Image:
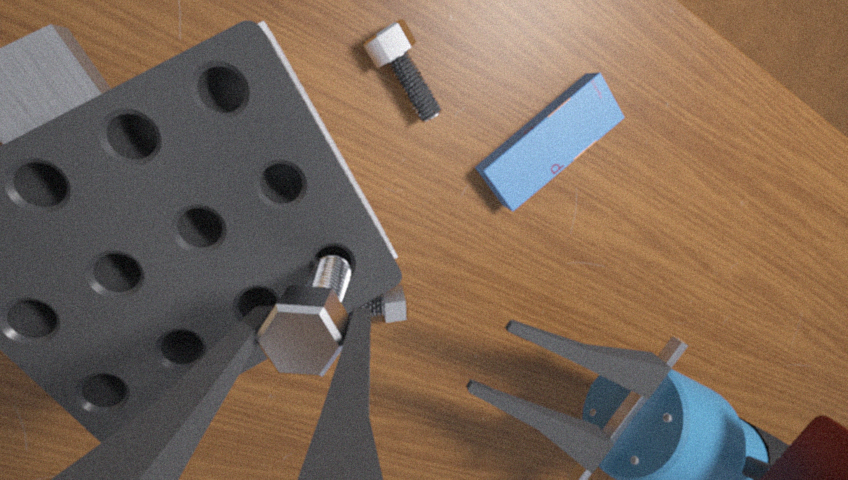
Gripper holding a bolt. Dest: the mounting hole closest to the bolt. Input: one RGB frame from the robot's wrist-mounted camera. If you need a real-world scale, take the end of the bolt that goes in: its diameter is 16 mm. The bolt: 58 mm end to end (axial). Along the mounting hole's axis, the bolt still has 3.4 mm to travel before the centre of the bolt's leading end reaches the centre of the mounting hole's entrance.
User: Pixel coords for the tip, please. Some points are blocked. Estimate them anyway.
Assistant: [333, 271]

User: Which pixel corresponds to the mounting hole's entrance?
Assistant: [332, 264]

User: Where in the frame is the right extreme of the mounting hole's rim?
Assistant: [351, 262]

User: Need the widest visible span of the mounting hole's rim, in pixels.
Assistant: 39 px

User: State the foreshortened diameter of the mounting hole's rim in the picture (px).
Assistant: 35 px

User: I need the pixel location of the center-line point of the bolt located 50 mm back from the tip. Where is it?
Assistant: [305, 330]

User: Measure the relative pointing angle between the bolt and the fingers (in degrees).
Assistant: 0°

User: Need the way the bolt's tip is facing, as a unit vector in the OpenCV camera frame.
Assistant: [0.00, -0.32, 0.95]

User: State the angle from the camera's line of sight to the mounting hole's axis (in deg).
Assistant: 21°

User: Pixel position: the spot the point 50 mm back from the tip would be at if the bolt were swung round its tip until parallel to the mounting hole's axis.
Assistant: [341, 327]

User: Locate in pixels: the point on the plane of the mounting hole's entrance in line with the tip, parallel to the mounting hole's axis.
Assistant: [332, 268]

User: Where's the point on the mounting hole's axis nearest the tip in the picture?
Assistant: [332, 267]

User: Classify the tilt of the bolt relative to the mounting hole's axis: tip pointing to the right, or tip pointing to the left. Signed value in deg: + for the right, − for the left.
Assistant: 13

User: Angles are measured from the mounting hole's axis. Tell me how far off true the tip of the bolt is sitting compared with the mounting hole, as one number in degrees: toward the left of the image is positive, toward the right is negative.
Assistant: -13°

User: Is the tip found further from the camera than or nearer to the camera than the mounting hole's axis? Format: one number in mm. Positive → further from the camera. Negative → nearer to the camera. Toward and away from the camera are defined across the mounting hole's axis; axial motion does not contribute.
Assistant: 1.9

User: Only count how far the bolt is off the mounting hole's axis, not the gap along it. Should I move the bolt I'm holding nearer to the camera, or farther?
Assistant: I should move it nearer.

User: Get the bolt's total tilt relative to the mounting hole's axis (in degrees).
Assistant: 13°
